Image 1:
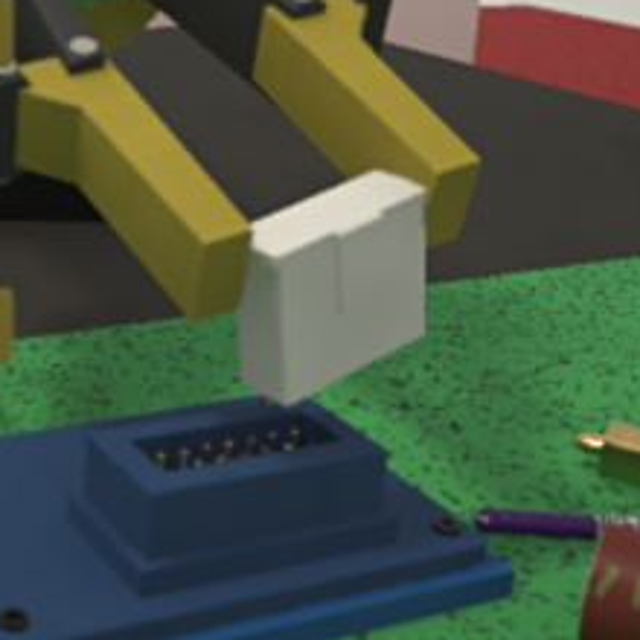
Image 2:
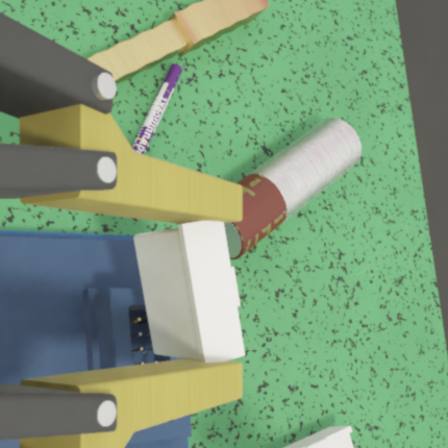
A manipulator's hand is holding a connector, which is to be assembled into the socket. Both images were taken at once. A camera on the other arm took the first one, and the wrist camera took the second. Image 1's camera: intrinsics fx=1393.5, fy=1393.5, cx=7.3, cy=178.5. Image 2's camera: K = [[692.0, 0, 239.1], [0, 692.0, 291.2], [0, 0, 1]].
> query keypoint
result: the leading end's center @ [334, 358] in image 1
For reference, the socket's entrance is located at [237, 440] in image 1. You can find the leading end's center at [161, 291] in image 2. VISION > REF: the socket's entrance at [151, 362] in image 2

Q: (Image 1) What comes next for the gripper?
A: Tilt the connector's rear end 7° right and 8° to the far side, pivoting on its leading end. Twist it 11° clockwise, as seen from its rear end. Shift the connector 14.2 mm left and 11.4 mm to the near side. Then slide it straight in.

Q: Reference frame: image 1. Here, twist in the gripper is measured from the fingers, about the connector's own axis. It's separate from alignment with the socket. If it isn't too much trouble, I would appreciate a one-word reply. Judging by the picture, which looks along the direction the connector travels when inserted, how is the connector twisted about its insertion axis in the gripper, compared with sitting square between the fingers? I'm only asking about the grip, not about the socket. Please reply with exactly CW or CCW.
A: CCW

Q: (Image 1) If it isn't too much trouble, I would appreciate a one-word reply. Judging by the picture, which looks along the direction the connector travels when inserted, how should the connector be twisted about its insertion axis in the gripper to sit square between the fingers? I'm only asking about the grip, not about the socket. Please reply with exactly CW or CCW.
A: CW
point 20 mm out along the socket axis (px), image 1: [246, 323]
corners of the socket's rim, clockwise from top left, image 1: [128, 440], [302, 411], [344, 440], [164, 472]
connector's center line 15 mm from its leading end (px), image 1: [331, 276]
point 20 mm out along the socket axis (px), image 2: [185, 355]
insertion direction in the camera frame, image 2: [-0.53, 0.18, 0.83]
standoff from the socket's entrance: 11.3 mm
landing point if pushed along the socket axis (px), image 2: [143, 298]
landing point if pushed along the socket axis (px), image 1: [328, 421]
